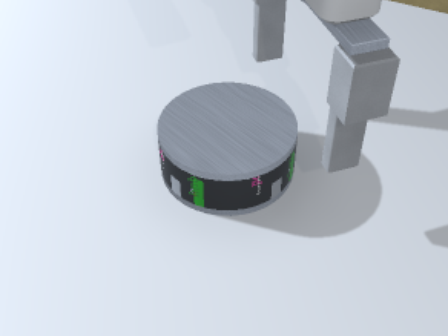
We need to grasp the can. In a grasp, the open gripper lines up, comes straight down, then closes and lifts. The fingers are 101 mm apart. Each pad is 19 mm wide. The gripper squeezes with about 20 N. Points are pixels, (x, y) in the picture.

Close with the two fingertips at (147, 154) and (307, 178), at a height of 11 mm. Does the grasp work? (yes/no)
yes
